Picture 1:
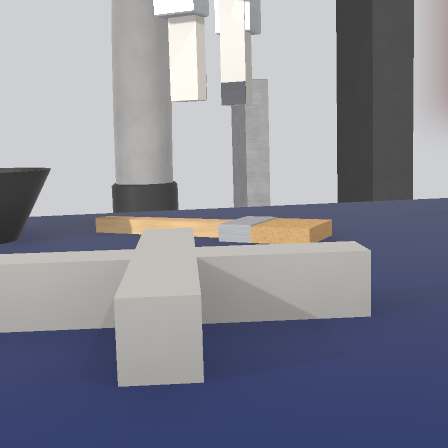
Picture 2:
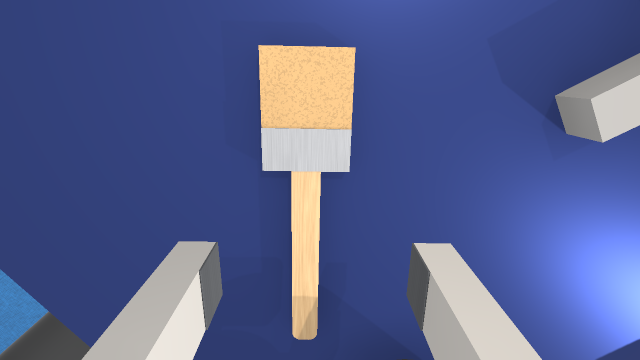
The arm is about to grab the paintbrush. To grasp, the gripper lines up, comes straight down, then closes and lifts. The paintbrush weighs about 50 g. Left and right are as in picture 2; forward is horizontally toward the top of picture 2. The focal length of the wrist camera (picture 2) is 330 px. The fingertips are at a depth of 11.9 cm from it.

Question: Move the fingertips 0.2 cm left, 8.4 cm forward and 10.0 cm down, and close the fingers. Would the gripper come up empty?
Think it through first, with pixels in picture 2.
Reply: Open fingertips: (251, 41) and (370, 43)
Their height above the table: 0.3 cm
Way in: clear.
The fingers overlap it by 0.9 cm from their tips.
Width at the pads: 5.2 cm
Once gripped, the pads press on it head-on.
Weight: about 50 g
Center of mass: (306, 175), 7.3 cm horizontally from the middle of where it's gripped
The pads can hold that.
Answer: No.
